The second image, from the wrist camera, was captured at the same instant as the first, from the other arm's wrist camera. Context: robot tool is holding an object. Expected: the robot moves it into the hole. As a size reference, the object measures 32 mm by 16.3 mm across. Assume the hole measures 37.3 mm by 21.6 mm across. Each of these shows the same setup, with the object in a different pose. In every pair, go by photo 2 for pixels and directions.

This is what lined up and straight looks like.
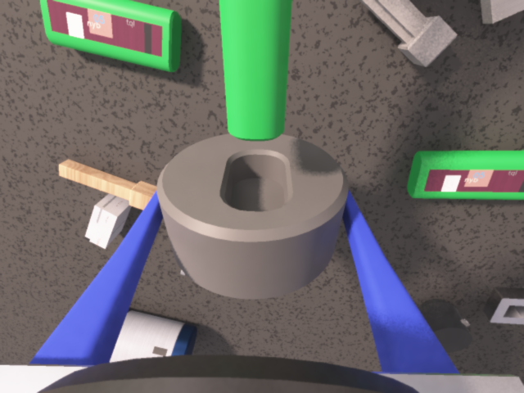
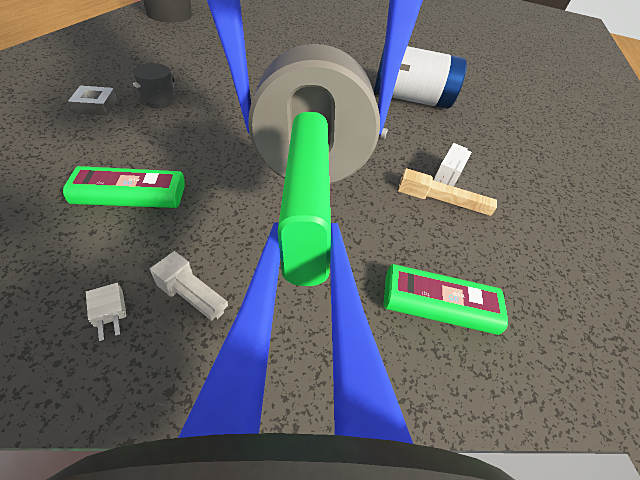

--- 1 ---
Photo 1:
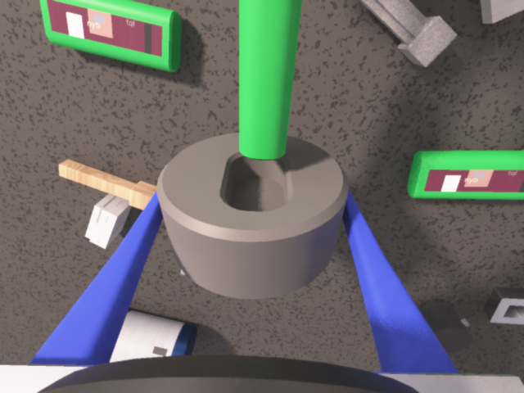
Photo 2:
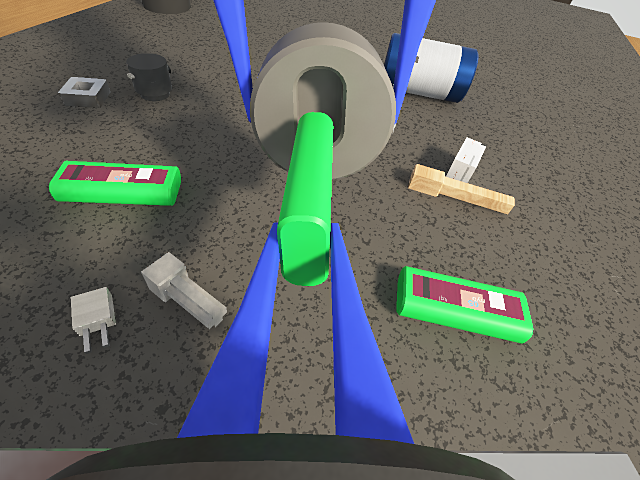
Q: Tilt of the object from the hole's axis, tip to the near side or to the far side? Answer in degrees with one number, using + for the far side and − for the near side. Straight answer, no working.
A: 0

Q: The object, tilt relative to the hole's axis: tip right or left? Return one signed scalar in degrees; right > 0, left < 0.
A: 2

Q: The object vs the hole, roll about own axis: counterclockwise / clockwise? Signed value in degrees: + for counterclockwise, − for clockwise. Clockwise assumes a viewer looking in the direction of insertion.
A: 0

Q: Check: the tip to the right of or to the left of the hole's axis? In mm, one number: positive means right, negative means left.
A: -1.6

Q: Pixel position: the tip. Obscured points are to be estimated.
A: (315, 143)

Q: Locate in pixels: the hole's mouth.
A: (319, 111)

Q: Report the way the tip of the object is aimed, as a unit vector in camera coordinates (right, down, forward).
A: [0.04, -0.68, 0.73]

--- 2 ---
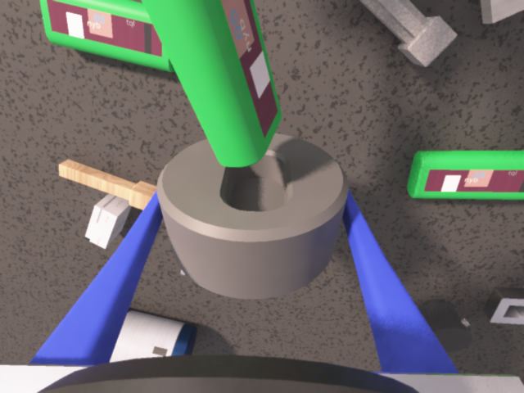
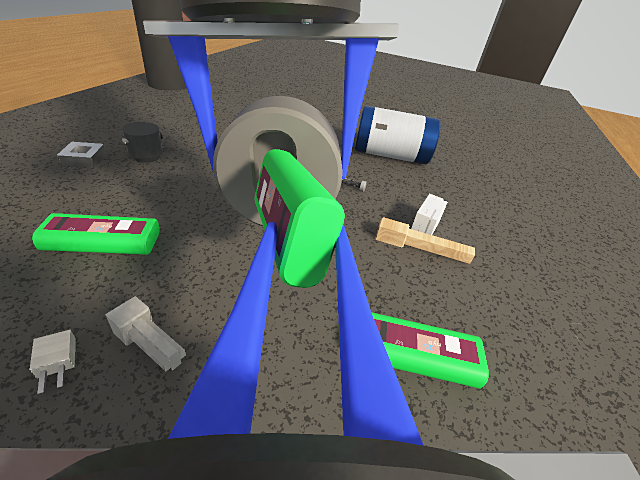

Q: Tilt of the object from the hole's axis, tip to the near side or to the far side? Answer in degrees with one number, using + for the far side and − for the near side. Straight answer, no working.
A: 12

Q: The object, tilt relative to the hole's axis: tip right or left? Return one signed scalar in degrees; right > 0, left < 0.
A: -13

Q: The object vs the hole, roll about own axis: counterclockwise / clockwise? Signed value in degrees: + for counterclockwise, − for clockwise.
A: -18

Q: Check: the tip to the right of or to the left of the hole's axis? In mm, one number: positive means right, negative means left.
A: 2.0

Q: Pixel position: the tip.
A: (274, 180)

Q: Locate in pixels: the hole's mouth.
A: (274, 167)

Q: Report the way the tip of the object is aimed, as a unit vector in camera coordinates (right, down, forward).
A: [-0.27, -0.42, 0.86]
